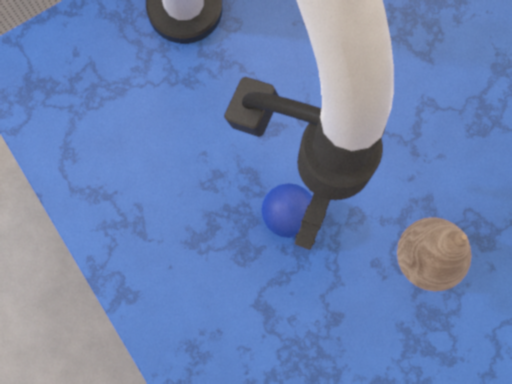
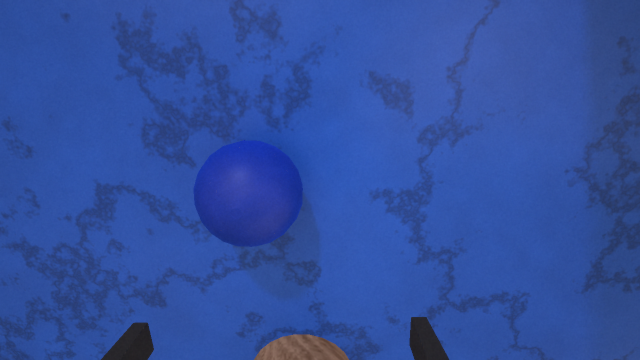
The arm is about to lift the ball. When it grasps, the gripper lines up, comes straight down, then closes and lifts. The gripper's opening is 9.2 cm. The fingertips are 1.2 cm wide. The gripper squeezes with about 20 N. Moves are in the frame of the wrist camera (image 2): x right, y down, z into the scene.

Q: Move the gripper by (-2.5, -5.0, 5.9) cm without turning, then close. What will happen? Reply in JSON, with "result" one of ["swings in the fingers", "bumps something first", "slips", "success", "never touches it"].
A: {"result": "success"}

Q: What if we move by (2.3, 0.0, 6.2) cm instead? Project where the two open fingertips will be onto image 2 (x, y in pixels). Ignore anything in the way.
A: (253, 280) and (419, 276)

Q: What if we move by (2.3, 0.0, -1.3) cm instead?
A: (201, 358) and (497, 352)

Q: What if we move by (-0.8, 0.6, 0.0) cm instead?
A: (129, 353) and (387, 348)

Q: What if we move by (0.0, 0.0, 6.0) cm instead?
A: (211, 280) and (377, 277)

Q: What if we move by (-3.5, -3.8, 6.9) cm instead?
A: (156, 211) and (314, 207)

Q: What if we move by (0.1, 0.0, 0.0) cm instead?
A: (153, 336) and (412, 331)

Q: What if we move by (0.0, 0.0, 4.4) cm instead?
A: (199, 291) and (383, 287)
